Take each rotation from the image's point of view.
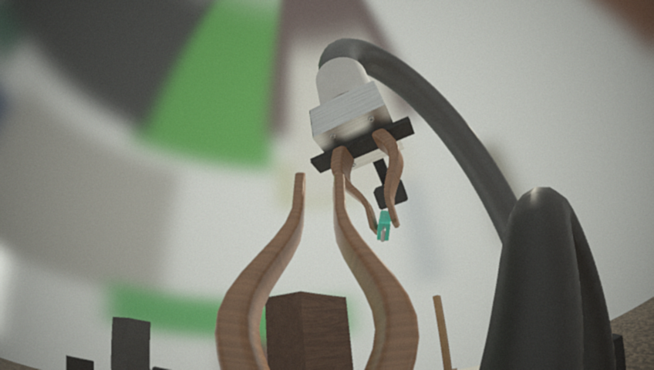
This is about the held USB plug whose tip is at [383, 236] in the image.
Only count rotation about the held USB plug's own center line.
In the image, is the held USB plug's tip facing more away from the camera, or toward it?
toward
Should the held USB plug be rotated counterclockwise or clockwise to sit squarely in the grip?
counterclockwise
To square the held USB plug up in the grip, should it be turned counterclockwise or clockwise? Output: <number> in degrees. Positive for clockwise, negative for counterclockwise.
-27
